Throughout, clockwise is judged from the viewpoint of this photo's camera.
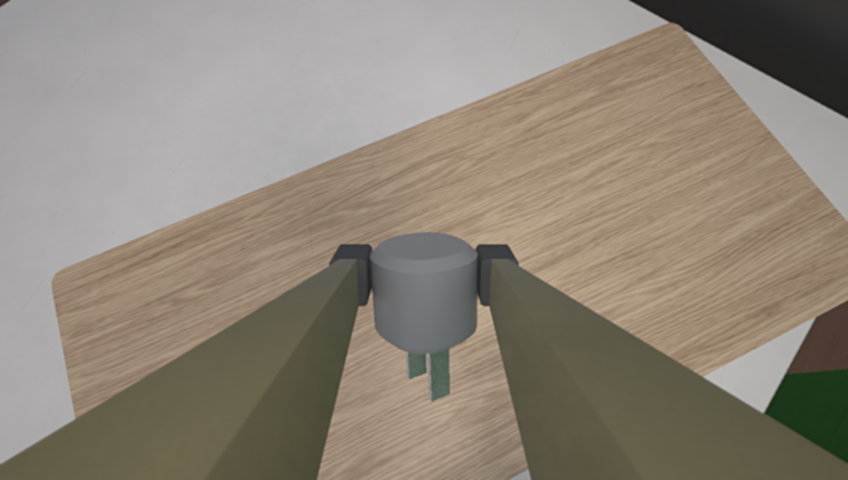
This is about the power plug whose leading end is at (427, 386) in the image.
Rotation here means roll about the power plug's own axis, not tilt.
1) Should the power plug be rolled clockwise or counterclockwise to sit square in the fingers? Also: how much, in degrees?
31.4 degrees clockwise

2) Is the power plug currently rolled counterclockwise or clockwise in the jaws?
Counterclockwise
